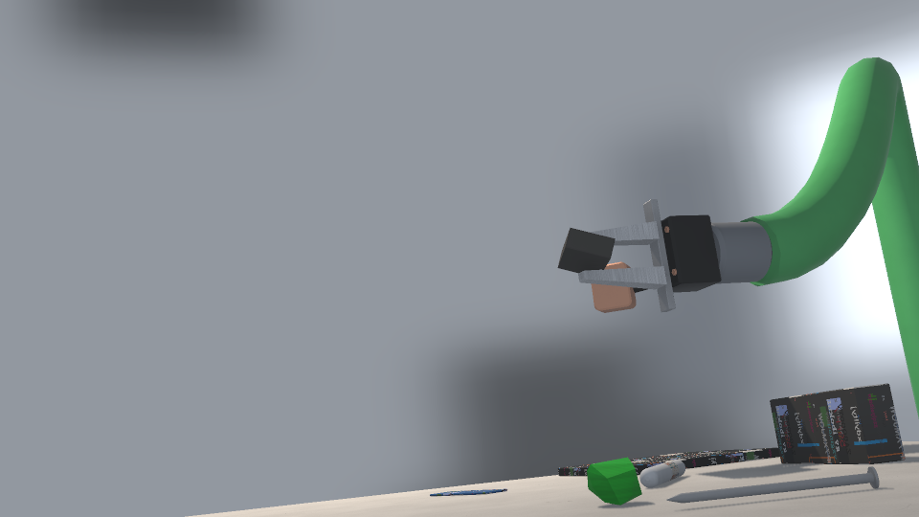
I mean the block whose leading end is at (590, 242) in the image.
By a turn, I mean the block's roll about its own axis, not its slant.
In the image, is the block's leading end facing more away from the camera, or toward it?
toward

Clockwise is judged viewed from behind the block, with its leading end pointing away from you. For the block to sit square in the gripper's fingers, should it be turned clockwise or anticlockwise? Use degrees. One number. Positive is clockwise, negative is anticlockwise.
21
